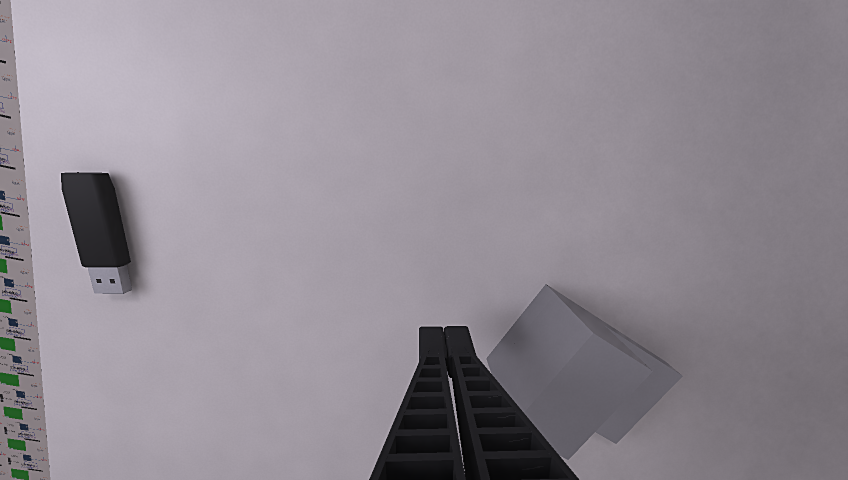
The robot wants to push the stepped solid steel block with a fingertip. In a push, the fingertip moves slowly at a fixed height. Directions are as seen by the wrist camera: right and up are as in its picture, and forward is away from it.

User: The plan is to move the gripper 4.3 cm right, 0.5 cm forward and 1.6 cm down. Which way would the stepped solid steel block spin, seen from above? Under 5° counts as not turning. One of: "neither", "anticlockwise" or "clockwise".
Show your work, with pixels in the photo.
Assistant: The push goes from (443, 336) to (550, 371).
In the photo, it goes mostly right.
The center of mass is at (572, 369). Projected to the push's height, it's at (581, 382).
The push's line passes through the center of mass.
Pushing right, through the center of mass, slides it with almost no turn.
Answer: neither
